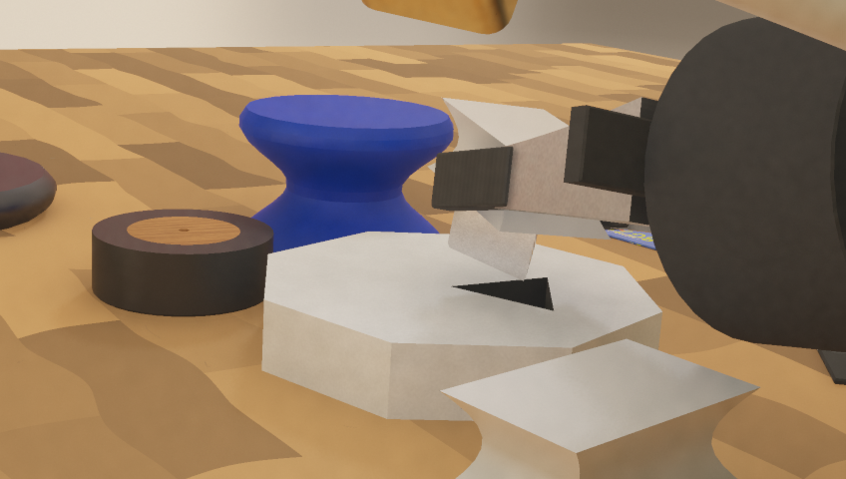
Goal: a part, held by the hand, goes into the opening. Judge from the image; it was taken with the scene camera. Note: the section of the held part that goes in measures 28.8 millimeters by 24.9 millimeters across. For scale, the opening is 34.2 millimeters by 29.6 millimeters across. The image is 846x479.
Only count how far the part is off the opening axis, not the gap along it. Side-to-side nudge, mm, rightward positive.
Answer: 5 mm
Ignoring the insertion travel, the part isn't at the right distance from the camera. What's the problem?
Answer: It's too far from the camera.
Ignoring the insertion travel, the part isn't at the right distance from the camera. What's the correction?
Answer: Bring it closer to the camera.
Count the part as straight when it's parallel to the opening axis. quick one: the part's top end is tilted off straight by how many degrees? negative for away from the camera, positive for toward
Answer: +3.0°
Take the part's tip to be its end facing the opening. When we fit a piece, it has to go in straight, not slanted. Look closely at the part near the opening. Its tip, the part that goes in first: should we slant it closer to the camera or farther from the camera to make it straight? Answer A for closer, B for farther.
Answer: A
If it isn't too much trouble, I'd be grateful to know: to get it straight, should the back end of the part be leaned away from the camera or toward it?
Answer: Away
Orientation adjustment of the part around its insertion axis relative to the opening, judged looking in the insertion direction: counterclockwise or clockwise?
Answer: counterclockwise
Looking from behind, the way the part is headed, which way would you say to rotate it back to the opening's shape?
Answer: Counterclockwise.
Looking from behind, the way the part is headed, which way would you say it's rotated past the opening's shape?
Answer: Clockwise.
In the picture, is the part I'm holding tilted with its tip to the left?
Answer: Yes
